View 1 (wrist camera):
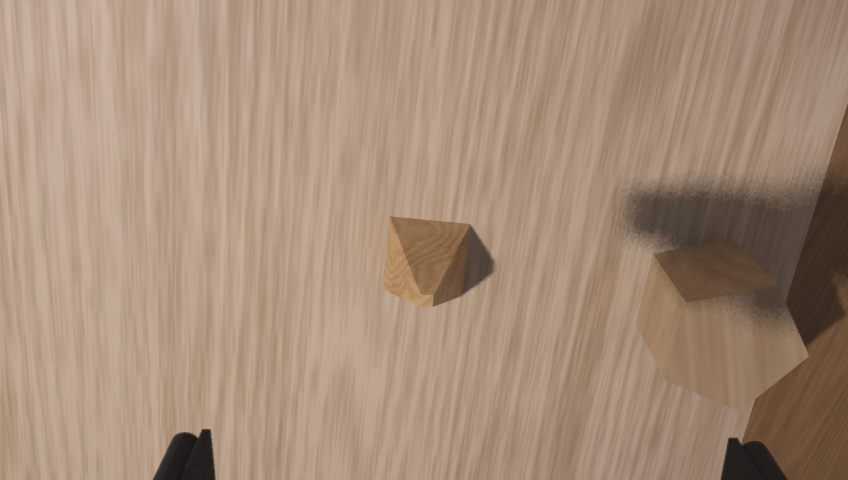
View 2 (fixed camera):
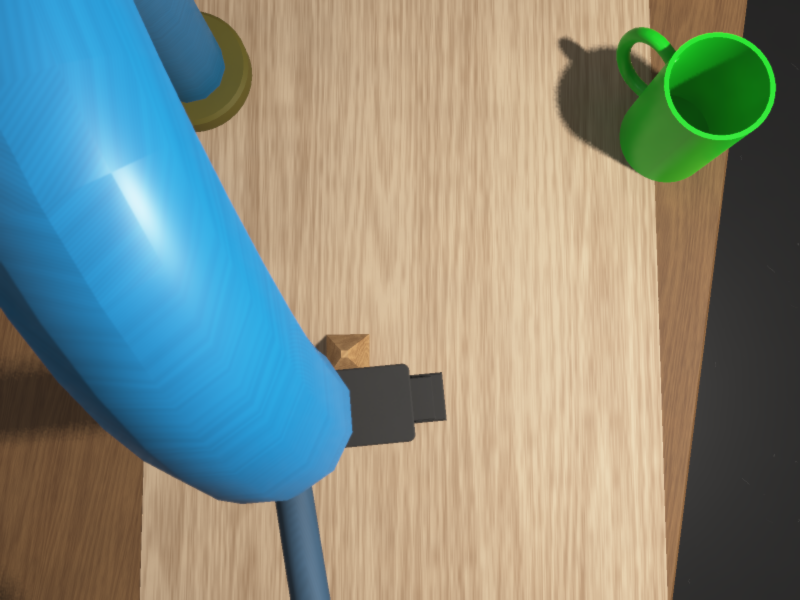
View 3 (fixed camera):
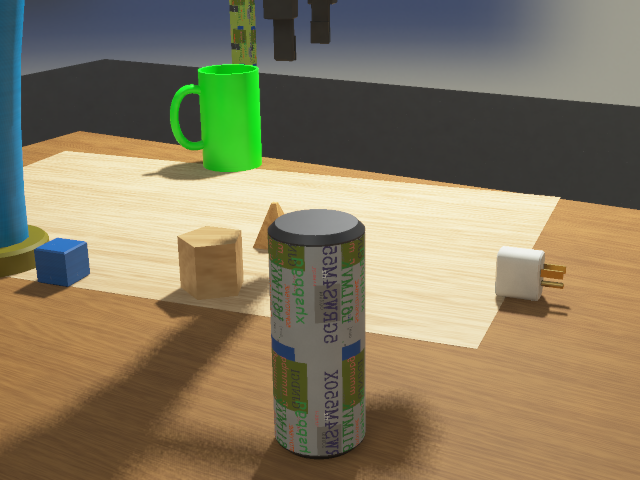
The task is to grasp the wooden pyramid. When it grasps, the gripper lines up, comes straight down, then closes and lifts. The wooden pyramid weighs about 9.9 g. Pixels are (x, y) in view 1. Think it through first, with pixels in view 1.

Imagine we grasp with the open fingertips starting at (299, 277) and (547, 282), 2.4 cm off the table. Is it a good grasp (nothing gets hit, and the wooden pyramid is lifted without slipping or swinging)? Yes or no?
Way in: clear.
The fingers overlap it by 1.6 cm from their tips.
Width at the pads: 1.5 cm
Once gripped, the pads press on it about 20° from head-on.
Weight: about 9.9 g
Center of mass: (426, 268), 0.0 cm horizontally from the middle of where it's gripped
The pads can hold that.
Answer: Yes
